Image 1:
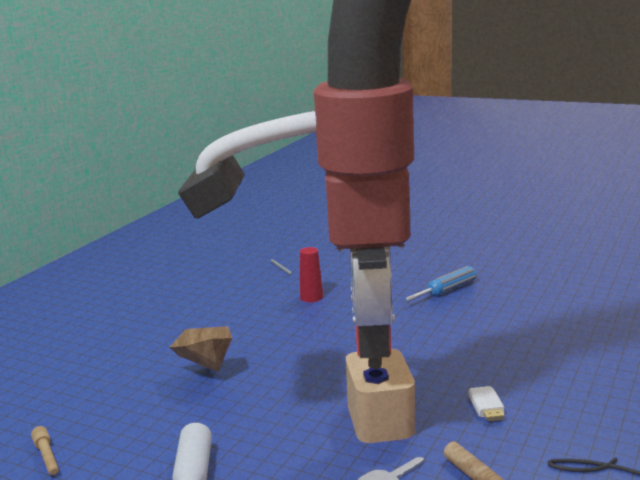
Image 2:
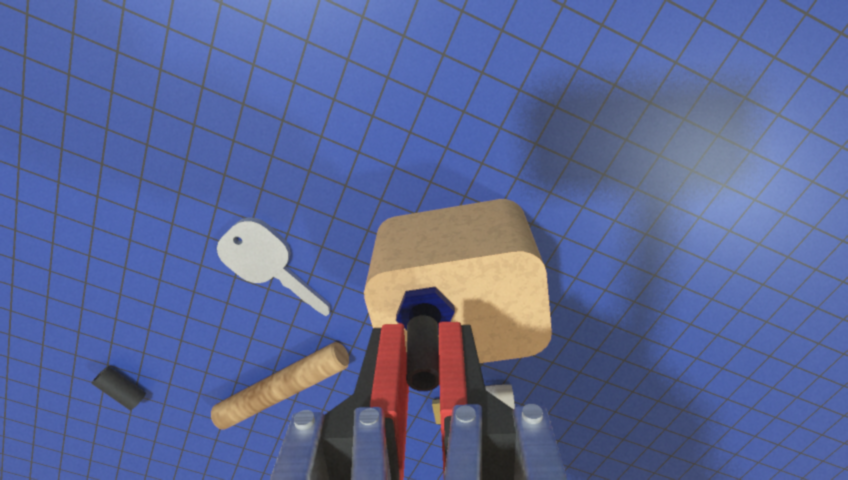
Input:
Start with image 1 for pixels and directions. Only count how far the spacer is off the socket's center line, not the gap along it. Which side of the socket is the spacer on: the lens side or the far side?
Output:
the lens side
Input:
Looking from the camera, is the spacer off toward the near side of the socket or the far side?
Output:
Near side
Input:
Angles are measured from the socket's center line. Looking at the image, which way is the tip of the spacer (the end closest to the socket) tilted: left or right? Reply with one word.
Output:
left
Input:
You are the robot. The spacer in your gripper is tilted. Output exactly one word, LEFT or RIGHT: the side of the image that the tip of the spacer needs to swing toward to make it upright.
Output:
RIGHT
